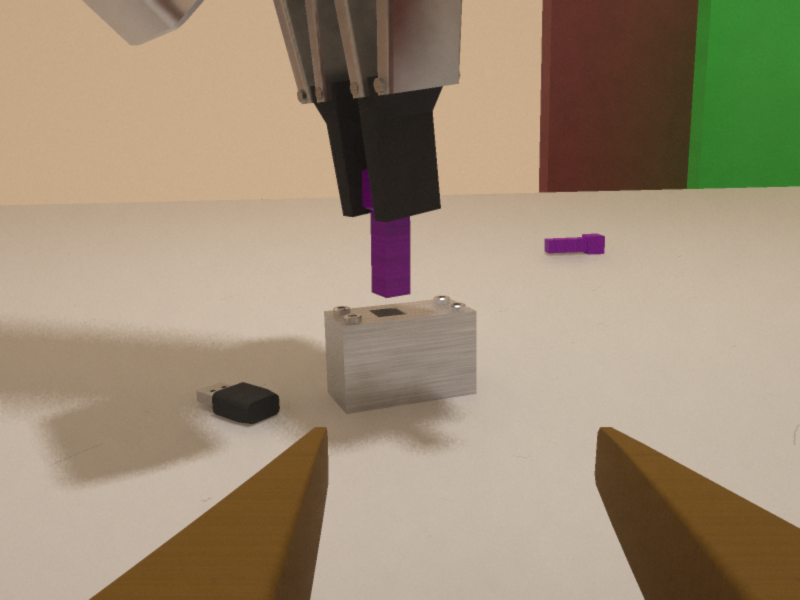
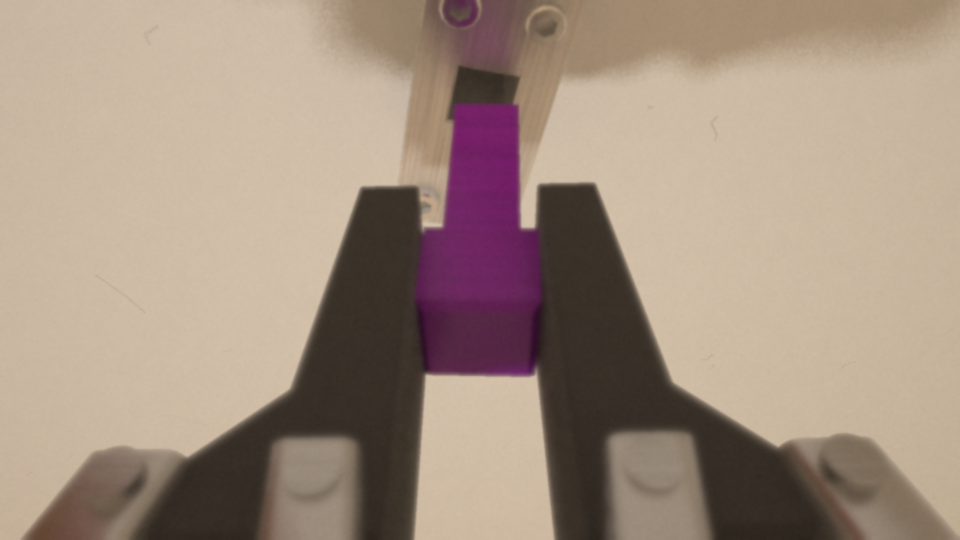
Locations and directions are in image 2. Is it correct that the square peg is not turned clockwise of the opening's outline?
Yes
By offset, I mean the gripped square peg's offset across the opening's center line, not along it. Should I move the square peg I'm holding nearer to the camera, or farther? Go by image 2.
I should move it nearer.
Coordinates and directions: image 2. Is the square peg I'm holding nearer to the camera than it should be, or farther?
It's farther than it should be.
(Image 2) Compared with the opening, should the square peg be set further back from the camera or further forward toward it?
Further forward
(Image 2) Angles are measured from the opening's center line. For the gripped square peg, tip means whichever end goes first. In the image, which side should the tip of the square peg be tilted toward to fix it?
Left
